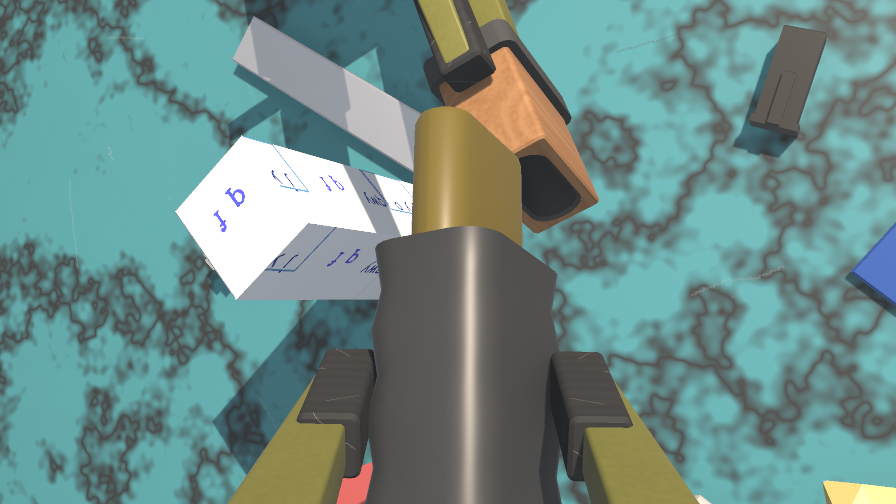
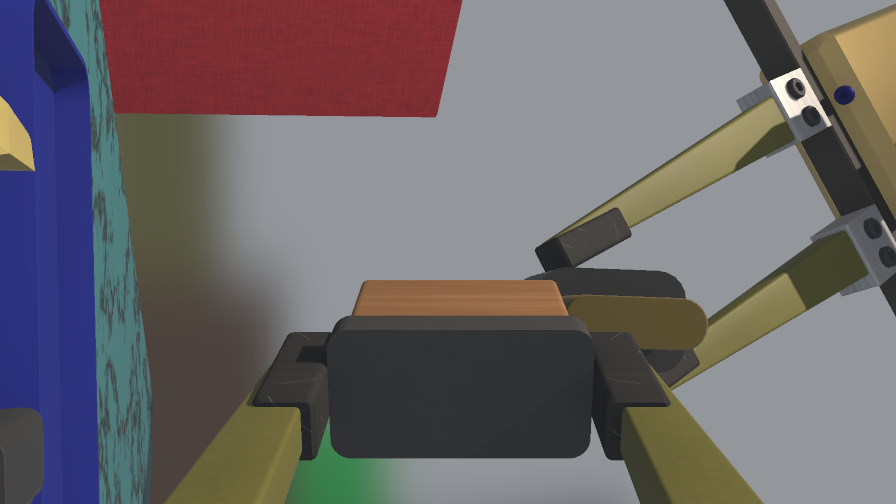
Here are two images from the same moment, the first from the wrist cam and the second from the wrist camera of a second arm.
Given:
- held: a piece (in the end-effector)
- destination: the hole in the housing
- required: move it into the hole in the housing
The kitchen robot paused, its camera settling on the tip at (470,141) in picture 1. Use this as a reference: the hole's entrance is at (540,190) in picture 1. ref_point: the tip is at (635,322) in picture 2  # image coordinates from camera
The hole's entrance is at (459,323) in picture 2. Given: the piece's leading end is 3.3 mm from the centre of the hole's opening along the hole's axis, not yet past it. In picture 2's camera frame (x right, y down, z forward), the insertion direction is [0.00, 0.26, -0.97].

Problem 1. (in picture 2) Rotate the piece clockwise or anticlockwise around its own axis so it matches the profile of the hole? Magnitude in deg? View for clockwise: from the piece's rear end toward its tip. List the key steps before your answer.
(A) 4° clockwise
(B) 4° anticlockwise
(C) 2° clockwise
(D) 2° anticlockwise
Across its tip, its midline runs from (635,348) to (636,297)
Matched to the hole, that would run from (636,348) to (635,297)
So it's rolled about 2° anticlockwise
Answer: C
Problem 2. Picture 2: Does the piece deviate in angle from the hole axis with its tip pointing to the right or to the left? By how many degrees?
Right, 6°
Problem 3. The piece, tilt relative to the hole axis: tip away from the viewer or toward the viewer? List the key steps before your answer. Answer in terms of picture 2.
Tip at (635,322)
50 mm back along its center line: (580,316)
If it were straight, that would be at (584,237)
The difference has a component of 69.6 px away from the viewer
At about 4.52 px/mm, that's 69.6 / 4.52 = 15.4 mm
Its rear end leans asin(15.4 / 50) = 18° that way, so its tip points toward the viewer
Answer: Toward
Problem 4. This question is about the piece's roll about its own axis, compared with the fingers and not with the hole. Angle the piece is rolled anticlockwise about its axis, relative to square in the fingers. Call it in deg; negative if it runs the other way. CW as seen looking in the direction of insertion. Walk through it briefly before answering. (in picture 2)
Across its tip, its midline runs from (635,348) to (636,297)
Square in the fingers, that would run from (647,345) to (624,300)
So it's rolled about 29° anticlockwise
Answer: 29
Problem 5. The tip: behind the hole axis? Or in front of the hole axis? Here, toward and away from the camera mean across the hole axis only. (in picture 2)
Behind
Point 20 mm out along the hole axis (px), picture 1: (581,292)
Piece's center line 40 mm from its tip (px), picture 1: (469,431)
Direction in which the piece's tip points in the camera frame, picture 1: [0.01, -0.94, 0.35]
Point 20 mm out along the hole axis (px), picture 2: (458,281)
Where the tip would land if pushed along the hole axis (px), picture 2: (640,330)
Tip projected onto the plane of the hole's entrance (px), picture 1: (464,123)
